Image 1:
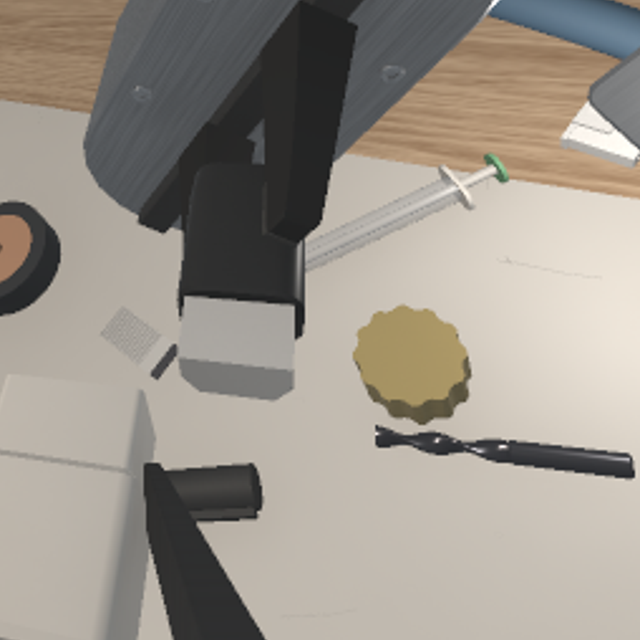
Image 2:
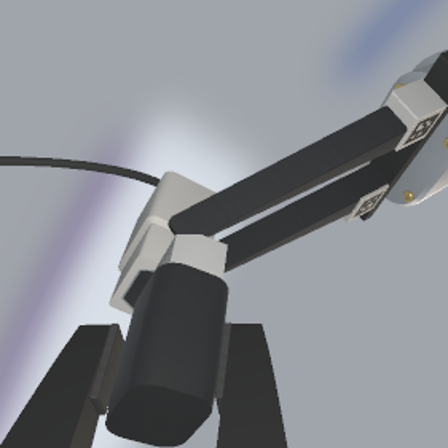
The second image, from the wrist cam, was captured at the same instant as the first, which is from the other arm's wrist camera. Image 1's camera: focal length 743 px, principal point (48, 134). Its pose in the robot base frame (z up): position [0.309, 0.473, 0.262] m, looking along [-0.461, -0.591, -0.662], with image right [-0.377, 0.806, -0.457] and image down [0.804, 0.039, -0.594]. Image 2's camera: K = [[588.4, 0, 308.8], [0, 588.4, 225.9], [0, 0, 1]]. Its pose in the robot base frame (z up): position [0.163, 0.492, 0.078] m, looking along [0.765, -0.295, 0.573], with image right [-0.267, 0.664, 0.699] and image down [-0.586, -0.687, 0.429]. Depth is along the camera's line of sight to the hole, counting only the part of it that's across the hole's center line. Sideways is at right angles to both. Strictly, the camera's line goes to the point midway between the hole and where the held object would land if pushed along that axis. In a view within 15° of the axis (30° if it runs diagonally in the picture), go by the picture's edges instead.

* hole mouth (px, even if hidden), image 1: (81, 407)
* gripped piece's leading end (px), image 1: (235, 380)
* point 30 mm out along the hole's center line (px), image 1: (113, 268)
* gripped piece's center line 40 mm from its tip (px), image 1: (248, 196)
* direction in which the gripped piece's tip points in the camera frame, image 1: [-0.23, 0.71, -0.67]
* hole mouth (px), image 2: (152, 293)
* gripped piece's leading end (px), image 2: (189, 259)
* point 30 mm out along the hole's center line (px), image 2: (120, 388)
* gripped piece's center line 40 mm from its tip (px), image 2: (159, 410)
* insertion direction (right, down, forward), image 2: [0.04, -0.65, 0.76]
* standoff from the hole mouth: 0.0075 m
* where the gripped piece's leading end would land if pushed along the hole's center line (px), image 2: (195, 238)
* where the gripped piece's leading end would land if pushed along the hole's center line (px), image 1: (232, 423)
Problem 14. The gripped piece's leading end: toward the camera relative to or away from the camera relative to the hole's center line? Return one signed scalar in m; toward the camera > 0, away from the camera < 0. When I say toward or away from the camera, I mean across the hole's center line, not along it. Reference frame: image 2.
0.0243
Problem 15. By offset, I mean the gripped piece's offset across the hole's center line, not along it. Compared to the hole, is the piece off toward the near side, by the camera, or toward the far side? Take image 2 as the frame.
Toward the near side, 24.3 mm.
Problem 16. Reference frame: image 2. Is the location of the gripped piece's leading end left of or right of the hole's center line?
right
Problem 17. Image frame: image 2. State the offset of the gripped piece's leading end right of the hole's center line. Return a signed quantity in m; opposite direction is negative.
0.0062
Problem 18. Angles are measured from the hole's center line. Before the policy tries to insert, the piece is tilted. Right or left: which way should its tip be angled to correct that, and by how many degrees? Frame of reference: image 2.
Right, 3 degrees
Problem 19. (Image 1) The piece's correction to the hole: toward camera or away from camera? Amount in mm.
Away from camera, 6.0 mm.
